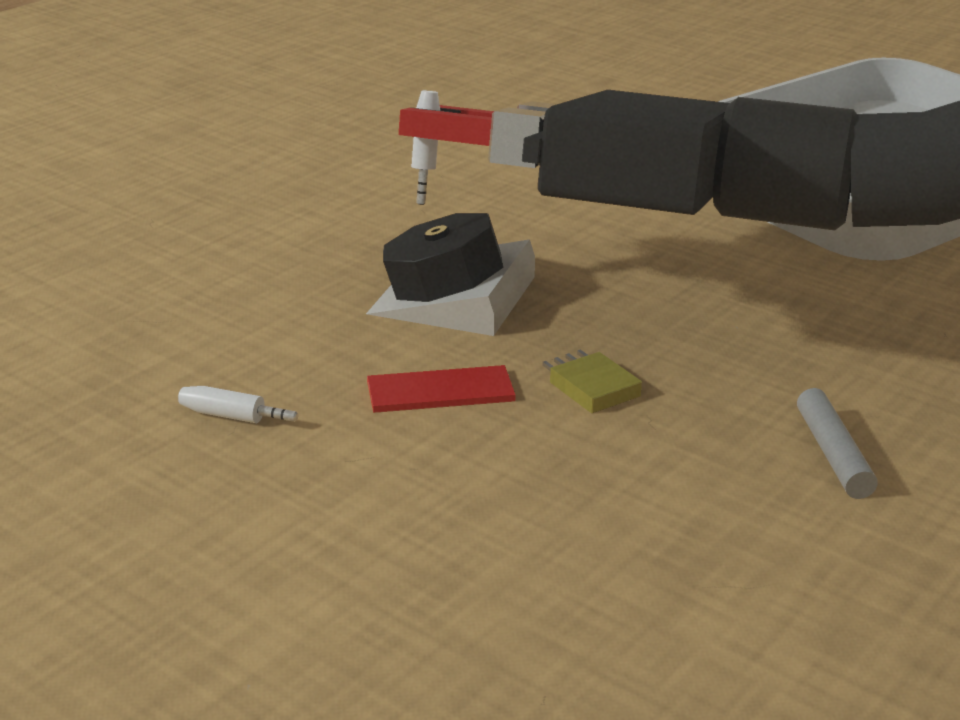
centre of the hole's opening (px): (435, 230)
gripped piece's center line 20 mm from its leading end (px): (424, 151)
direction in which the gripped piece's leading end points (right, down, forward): [-0.09, 0.96, 0.26]
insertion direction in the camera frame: [0.29, 0.88, 0.39]
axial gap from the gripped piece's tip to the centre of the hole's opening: 12.0 mm
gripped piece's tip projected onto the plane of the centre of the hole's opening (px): (430, 233)
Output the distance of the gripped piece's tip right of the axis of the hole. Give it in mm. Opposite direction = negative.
-2.3
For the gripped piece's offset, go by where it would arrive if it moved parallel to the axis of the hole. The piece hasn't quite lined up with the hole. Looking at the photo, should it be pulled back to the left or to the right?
It should be pulled back to the right.
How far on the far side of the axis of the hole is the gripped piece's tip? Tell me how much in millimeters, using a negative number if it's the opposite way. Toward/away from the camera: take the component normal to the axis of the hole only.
-1.1
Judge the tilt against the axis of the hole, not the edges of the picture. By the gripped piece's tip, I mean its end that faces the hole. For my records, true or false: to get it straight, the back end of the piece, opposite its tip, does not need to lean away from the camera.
True
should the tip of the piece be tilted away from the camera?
yes
